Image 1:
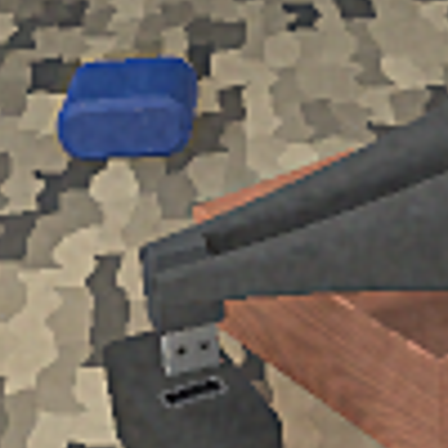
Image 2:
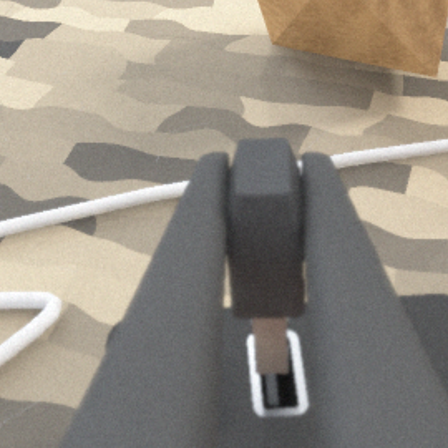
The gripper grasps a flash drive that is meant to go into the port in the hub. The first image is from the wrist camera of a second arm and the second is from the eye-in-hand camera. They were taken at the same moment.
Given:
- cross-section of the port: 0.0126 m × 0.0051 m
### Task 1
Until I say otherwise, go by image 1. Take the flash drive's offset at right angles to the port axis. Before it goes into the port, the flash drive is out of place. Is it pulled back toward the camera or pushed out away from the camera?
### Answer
Pulled back
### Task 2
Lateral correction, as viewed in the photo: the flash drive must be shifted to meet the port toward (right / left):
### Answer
Left
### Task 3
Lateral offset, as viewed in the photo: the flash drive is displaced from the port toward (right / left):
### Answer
Right
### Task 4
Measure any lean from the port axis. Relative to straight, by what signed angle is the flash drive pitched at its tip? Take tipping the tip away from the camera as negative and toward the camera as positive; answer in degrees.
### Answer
-2°
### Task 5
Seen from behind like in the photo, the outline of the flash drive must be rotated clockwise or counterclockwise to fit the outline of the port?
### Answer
counterclockwise
